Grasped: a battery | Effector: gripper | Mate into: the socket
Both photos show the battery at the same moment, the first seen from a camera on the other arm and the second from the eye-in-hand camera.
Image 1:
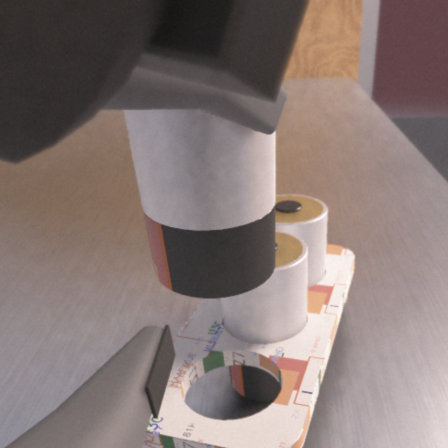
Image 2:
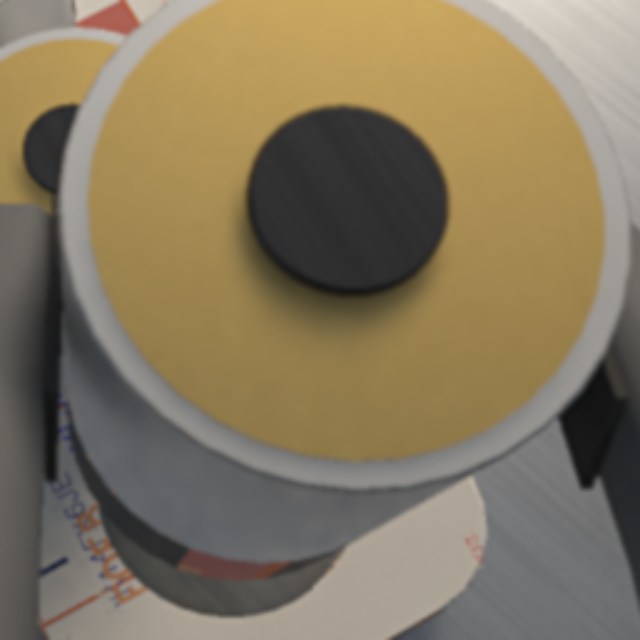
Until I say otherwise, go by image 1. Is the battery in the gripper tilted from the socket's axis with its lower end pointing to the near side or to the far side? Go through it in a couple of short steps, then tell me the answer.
If it were straight, the battery would be seen about 62° from end-on
It's seen about 59° from end-on
Its rear end leans 62 - 59 = 3° to the near side, so its lower end points to the far side
=> Far side

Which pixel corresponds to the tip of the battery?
[216, 265]

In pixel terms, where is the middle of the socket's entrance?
[232, 382]

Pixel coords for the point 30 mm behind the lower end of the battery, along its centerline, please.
[205, 156]

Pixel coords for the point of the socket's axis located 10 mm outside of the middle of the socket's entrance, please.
[229, 359]

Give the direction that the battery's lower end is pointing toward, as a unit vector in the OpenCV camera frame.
[-0.01, 0.77, 0.63]

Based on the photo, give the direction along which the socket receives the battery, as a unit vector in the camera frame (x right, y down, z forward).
[0.01, 0.80, 0.60]

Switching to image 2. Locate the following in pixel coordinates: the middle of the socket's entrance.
[226, 481]

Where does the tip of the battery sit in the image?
[234, 409]

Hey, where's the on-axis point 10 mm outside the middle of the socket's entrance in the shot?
[230, 468]

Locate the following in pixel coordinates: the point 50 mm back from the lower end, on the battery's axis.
[314, 259]

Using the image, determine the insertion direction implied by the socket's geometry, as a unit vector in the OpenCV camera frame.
[0.06, 0.35, 0.94]

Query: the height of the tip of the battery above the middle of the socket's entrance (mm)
43.5 mm

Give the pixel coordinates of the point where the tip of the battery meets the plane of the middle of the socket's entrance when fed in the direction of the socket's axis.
[216, 479]

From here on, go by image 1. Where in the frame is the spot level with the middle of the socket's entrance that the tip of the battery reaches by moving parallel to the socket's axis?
[230, 379]

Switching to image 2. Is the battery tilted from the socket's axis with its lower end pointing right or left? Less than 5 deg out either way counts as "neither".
neither
